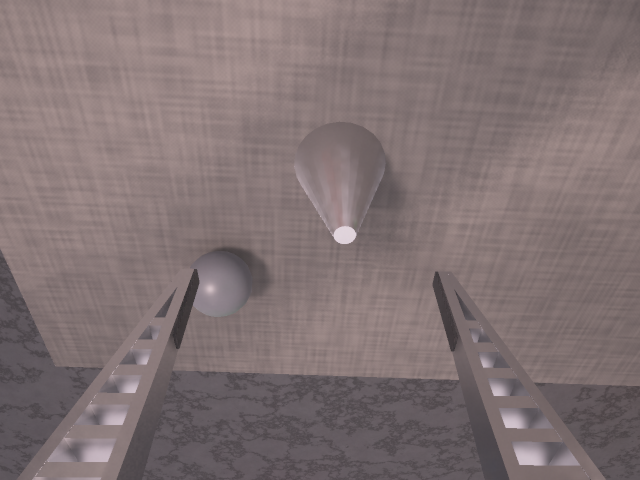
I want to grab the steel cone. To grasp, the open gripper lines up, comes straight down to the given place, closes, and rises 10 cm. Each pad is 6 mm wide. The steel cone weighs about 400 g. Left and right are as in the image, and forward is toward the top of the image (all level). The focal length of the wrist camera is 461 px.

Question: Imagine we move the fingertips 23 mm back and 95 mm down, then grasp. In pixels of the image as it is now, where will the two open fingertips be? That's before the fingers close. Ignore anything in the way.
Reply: [244, 185] and [391, 187]

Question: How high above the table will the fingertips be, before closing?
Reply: 18 mm

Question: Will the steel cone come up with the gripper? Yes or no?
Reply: Yes
